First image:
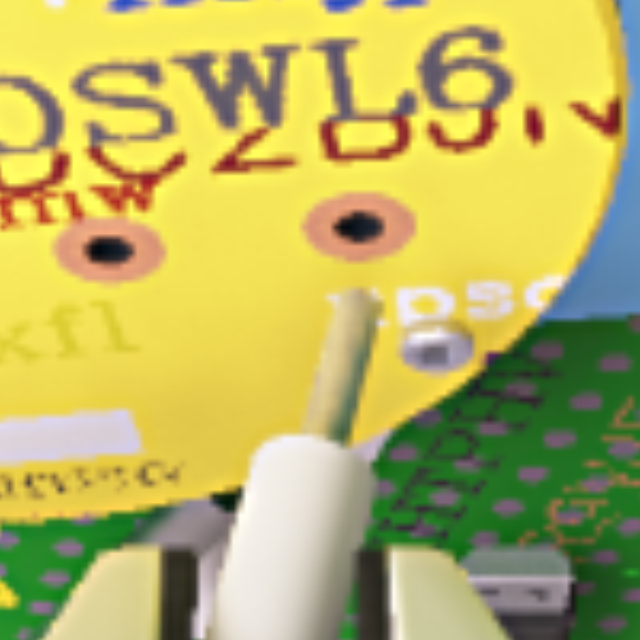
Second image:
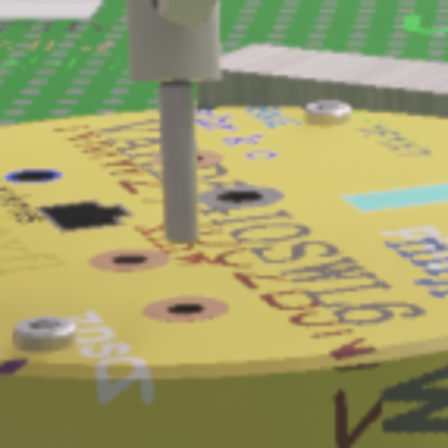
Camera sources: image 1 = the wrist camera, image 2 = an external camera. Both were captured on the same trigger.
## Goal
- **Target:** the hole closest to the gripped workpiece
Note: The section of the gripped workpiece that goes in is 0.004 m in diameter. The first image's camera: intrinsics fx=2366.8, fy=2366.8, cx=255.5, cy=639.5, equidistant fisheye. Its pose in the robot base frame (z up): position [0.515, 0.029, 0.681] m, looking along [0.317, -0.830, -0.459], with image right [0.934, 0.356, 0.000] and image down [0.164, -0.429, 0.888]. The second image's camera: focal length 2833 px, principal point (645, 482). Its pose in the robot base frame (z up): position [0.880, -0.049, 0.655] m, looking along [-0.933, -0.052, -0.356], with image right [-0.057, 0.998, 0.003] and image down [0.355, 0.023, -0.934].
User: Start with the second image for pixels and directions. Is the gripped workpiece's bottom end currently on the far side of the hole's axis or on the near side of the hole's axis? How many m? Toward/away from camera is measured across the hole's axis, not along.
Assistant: far side, 0.0001 m
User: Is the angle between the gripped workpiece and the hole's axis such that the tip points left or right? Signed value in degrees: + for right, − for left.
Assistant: -1
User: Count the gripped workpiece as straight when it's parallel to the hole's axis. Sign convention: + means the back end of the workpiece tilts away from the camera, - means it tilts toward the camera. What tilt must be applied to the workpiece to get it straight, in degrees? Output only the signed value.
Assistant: -13
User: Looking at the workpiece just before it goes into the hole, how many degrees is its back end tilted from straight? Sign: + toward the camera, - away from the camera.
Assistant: -13°
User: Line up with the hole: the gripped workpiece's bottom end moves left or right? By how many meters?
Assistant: 0.0000 m
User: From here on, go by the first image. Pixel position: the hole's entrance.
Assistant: (359, 227)
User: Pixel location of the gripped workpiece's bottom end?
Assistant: (360, 299)
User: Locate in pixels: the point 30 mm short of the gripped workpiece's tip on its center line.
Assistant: (281, 600)
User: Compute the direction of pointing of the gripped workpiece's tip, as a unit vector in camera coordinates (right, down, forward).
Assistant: [0.22, -0.84, 0.49]
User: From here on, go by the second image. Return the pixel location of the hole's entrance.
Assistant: (185, 309)
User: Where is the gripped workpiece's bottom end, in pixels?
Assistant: (182, 244)
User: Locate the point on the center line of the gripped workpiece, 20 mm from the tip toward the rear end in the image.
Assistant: (175, 62)
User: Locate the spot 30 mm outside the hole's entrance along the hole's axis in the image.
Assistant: (170, 44)
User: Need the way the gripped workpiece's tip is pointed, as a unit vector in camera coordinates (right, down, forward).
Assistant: [0.02, 0.99, 0.13]
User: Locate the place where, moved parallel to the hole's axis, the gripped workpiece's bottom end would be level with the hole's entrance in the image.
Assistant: (186, 309)
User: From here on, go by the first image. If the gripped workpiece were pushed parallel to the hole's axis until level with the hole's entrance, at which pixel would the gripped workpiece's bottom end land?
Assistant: (358, 226)
